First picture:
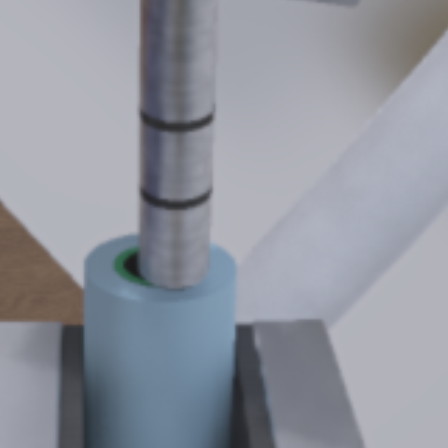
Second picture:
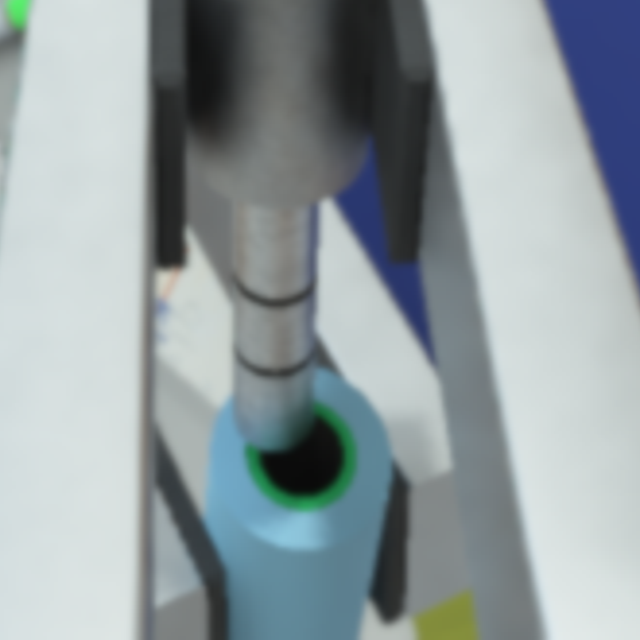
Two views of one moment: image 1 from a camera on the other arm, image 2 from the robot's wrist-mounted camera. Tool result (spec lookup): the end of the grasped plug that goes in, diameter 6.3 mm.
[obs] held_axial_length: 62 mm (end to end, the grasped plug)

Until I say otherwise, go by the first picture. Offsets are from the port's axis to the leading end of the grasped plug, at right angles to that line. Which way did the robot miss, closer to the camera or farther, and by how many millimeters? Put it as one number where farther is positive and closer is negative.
-3 mm

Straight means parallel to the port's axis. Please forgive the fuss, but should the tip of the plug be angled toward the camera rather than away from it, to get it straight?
Yes

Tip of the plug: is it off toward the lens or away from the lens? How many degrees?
Away from the lens, 9°

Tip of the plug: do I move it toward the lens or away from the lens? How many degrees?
Toward the lens, 9°

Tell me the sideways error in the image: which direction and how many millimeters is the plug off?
Right, 1 mm

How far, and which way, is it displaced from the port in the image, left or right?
1 mm right
